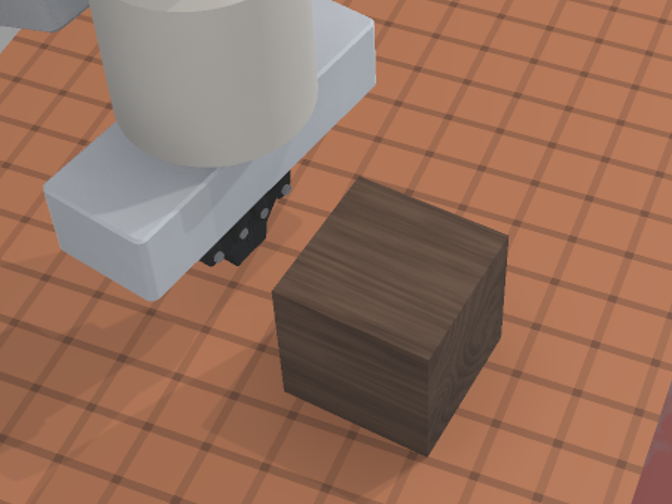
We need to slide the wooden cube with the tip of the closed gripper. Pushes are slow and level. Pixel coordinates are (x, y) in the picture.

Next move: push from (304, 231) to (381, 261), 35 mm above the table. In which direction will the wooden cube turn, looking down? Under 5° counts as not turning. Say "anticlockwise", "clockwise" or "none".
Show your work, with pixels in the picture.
In the picture, it goes mostly right.
The center of mass is at (393, 315).
The push's line passes above the center of mass.
Pushing right, above the center of mass, turns it clockwise.
Answer: clockwise
